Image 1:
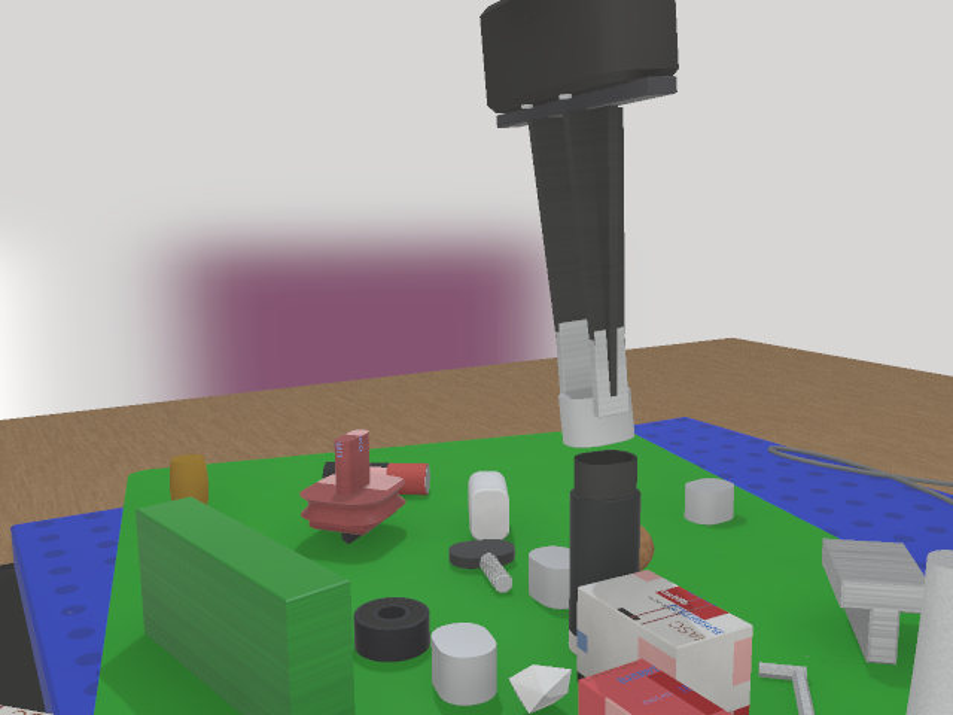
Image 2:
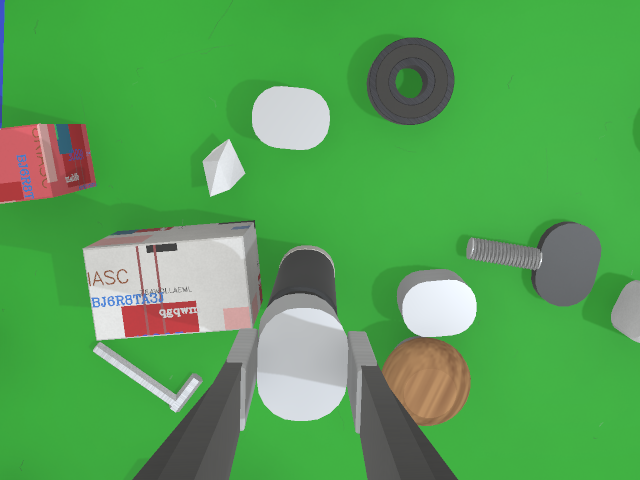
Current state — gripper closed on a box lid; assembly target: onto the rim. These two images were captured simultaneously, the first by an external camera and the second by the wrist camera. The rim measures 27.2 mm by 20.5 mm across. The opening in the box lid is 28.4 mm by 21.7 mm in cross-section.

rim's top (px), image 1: [605, 457]
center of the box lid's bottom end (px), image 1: [598, 439]
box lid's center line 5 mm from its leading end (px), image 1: [597, 427]
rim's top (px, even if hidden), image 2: [299, 345]
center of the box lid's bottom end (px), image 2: [299, 344]
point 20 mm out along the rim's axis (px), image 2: [296, 370]
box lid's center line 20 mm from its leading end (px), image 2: [302, 364]
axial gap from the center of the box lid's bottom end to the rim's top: 8 mm
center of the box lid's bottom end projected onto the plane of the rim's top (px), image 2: [300, 335]
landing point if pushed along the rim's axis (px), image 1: [598, 458]
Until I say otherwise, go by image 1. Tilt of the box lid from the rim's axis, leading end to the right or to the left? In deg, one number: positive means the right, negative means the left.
6
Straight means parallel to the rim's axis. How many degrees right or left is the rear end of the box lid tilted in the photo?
6° left.
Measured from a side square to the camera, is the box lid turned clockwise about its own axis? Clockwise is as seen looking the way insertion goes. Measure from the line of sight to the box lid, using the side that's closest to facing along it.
no
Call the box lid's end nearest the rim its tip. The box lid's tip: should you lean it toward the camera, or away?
away
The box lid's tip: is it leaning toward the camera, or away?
toward
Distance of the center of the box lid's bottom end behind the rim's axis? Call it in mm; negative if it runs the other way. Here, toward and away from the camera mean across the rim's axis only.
-2
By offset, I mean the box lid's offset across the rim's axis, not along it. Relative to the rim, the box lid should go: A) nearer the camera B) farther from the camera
B
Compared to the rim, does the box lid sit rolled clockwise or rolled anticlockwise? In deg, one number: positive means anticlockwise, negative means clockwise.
0
